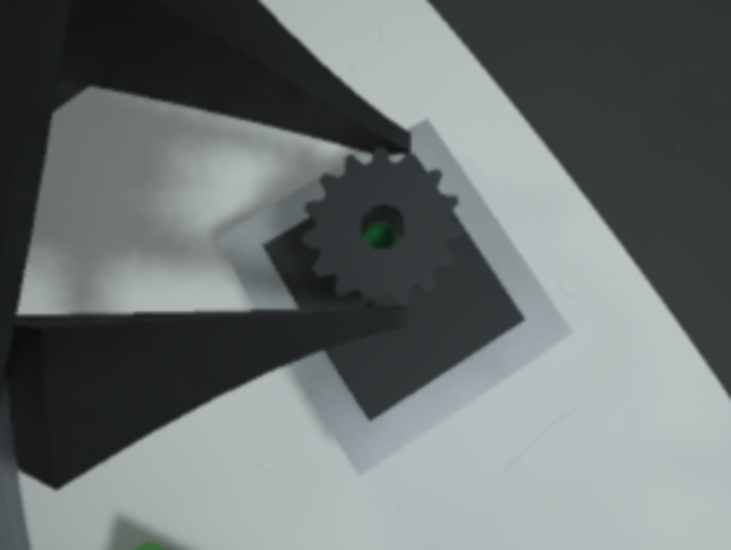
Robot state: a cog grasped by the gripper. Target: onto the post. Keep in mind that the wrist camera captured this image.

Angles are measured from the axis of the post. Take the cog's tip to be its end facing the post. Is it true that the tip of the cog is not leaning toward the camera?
Yes

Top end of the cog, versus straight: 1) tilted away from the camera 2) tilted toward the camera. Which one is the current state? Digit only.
2
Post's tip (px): (382, 238)
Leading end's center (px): (382, 230)
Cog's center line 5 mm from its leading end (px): (382, 228)
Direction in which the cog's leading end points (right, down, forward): [-0.21, 0.00, 0.98]
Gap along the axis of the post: 6.3 mm
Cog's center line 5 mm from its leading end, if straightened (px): (382, 223)
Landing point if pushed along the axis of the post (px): (382, 237)
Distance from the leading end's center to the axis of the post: 0.1 mm
